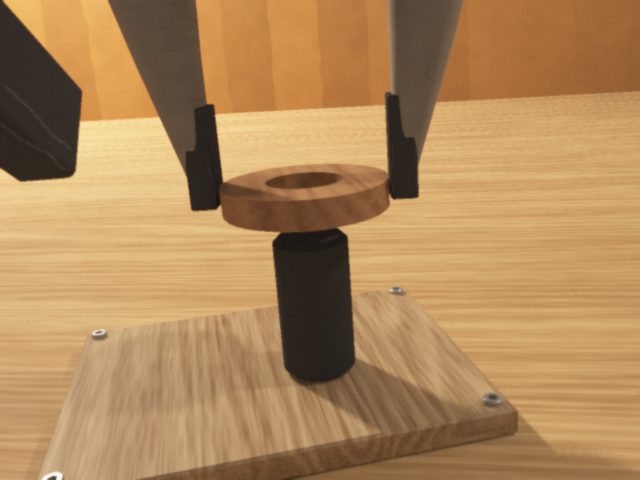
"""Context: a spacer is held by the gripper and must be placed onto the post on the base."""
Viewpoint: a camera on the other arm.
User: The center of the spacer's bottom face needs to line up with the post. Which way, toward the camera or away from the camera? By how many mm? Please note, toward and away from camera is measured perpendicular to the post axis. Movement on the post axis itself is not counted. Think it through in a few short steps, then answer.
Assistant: Lower end at (306, 208), post at (309, 234)
Gap along the axis ≈ 7.5 mm
Pushed straight on, it lands at (308, 229)
Its miss has a component of 4.6 px away from the camera
Scale that way ≈ 0.85 px/mm
Offset = 4.6 / 0.85 = 5.4 mm
=> toward, 5.4 mm
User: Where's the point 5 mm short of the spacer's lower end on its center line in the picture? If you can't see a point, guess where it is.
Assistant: (305, 193)
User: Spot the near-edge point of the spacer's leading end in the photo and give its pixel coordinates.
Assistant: (308, 231)
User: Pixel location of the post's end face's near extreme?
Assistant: (310, 243)
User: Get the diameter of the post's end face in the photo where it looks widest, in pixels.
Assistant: 64 px
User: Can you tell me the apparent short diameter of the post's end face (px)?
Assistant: 19 px
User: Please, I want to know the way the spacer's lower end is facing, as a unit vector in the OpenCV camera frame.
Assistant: [0.07, 0.96, 0.28]
